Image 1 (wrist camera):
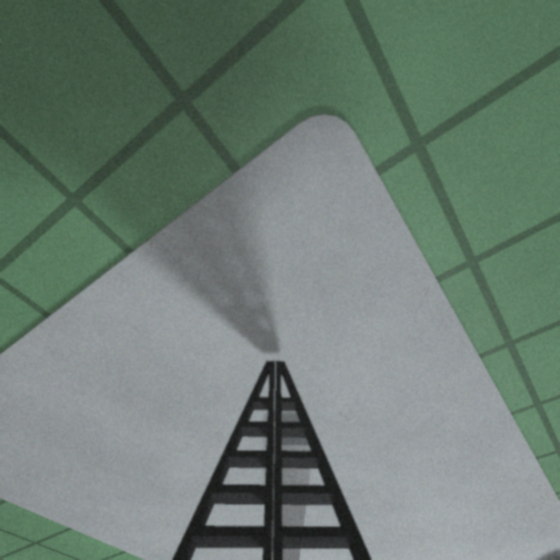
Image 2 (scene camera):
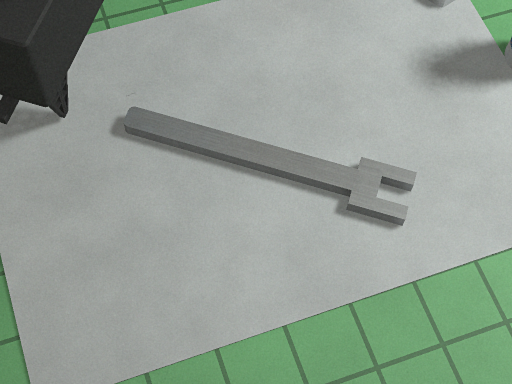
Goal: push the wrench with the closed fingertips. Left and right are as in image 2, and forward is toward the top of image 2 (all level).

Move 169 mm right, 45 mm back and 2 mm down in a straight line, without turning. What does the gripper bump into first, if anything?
The wrench
